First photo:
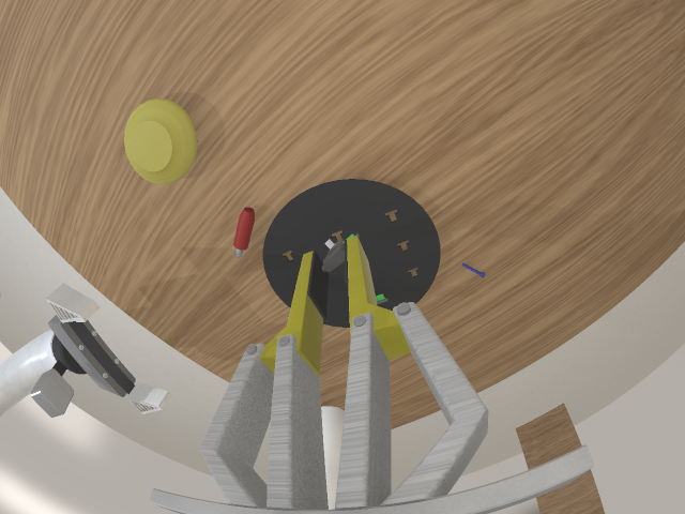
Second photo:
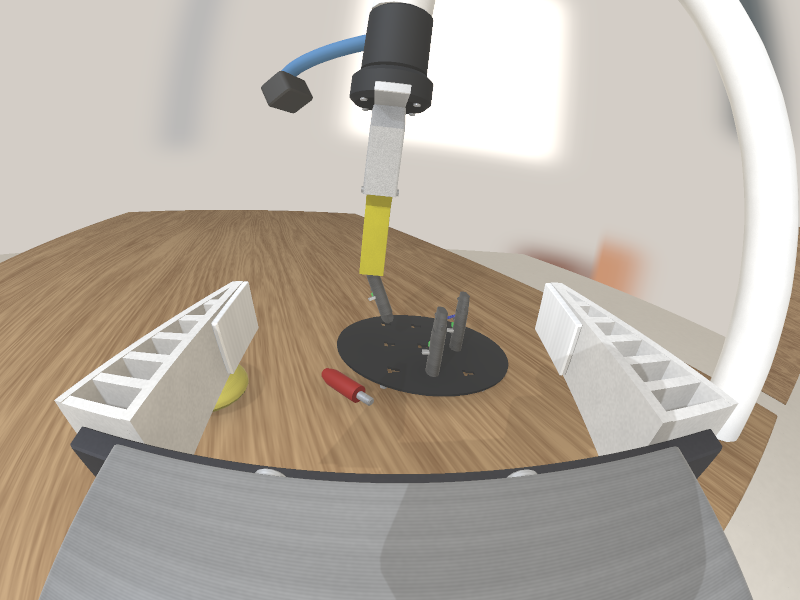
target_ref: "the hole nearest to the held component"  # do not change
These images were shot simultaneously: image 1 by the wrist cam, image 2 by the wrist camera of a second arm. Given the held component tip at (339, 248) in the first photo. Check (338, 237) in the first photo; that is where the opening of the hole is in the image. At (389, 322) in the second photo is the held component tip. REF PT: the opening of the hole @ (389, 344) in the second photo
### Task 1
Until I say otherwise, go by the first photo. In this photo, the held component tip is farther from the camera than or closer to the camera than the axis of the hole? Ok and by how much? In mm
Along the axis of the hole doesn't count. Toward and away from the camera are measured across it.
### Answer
2 mm closer
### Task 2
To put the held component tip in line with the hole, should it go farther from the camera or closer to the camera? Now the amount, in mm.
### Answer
2 mm farther
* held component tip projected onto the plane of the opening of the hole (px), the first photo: (339, 234)
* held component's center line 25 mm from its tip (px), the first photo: (337, 253)
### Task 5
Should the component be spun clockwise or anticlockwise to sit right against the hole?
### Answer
clockwise
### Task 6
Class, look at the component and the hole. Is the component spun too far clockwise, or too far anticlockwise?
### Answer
anticlockwise
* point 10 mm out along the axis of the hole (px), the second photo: (390, 332)
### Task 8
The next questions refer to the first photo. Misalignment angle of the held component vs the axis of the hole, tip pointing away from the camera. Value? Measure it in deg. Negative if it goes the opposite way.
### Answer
26
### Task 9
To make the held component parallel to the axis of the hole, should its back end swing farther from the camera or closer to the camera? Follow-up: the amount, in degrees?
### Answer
26° farther
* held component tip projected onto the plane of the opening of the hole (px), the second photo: (387, 343)
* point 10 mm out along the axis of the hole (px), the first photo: (338, 244)
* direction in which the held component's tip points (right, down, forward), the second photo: [0.32, 0.93, 0.18]
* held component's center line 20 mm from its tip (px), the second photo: (381, 298)
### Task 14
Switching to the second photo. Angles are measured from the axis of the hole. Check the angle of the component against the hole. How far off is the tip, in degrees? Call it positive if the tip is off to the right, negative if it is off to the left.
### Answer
+25°
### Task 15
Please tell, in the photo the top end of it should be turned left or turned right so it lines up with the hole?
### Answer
right
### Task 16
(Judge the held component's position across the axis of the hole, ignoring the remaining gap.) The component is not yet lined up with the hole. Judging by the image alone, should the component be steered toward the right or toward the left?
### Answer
Toward the right
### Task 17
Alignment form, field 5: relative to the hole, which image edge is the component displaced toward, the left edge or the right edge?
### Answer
Left edge
